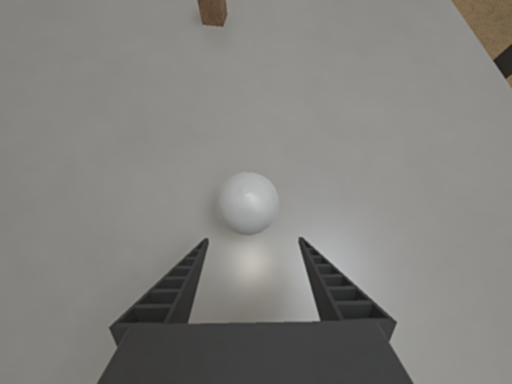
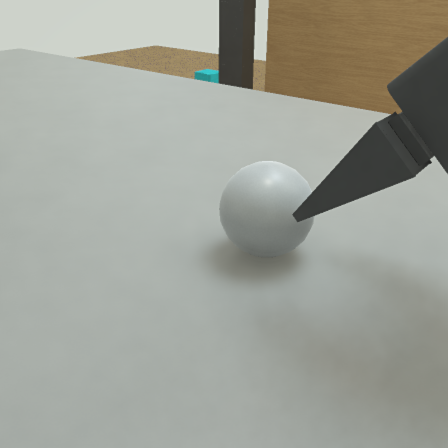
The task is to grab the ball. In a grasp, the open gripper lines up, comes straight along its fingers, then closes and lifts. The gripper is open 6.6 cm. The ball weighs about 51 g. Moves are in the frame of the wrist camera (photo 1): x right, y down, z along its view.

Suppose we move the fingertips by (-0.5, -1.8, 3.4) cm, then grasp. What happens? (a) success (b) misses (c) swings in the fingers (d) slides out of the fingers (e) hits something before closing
a
